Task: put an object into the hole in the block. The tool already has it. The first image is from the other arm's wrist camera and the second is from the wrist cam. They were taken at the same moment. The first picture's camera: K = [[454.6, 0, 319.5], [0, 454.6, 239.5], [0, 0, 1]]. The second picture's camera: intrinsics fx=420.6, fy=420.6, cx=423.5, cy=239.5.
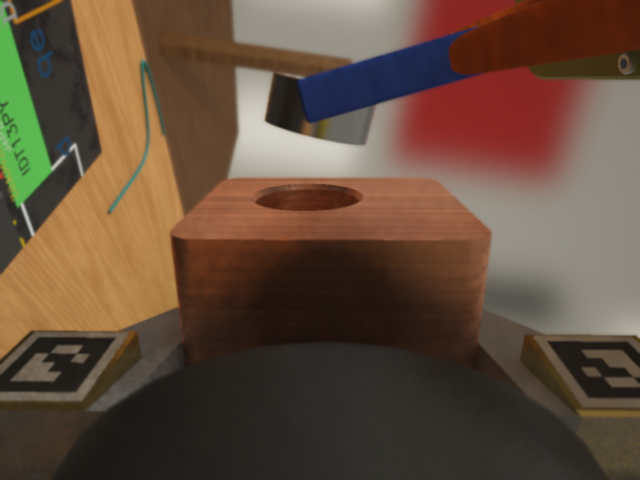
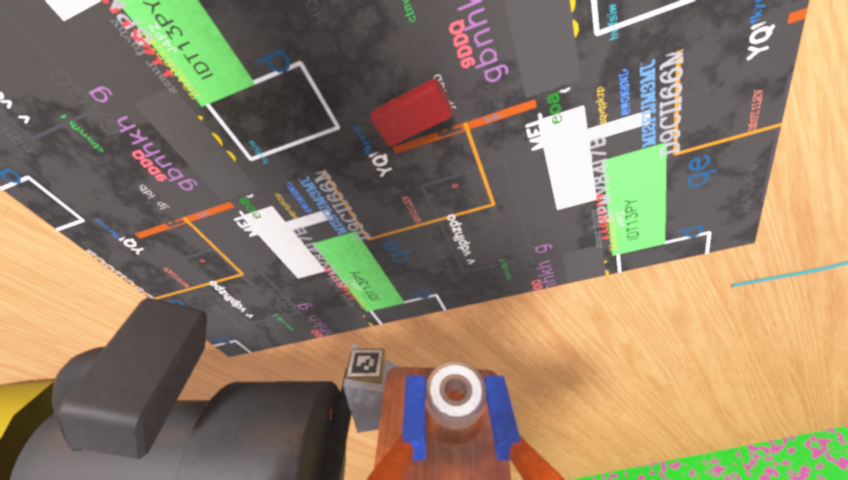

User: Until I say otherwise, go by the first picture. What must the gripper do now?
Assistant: Swing the object's rear end 13 degrees left, pivoting on its leading end. Move the object 2.0 mm left. Then guide it straight in.
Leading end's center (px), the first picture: [315, 131]
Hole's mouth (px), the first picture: [306, 195]
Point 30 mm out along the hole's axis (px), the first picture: [304, 44]
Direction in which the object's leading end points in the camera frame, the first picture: [-0.22, 0.92, 0.33]
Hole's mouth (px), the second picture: [453, 414]
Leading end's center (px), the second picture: [454, 399]
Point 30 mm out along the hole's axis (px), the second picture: [456, 366]
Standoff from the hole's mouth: 13.5 mm
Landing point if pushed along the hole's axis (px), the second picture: [453, 419]
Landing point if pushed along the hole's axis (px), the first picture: [316, 195]
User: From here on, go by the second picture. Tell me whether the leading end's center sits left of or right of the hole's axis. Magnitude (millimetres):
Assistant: 0.2 mm right
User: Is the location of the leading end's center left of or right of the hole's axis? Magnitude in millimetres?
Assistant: 0.2 mm right
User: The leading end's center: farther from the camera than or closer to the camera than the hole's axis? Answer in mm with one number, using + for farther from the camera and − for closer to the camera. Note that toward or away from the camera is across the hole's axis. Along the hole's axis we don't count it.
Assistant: -2.0
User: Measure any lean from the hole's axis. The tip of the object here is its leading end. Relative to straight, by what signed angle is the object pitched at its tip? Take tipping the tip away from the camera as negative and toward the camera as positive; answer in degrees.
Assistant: -13°
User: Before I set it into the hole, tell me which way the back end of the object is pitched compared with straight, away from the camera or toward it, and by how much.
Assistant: Toward the camera by 13°
